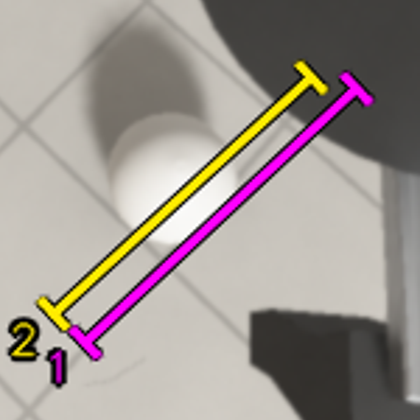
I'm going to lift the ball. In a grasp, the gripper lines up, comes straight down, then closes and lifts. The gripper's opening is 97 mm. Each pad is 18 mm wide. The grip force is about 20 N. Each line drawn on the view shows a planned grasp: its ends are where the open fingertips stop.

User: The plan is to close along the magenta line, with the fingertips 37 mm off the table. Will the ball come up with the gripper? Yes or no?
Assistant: No
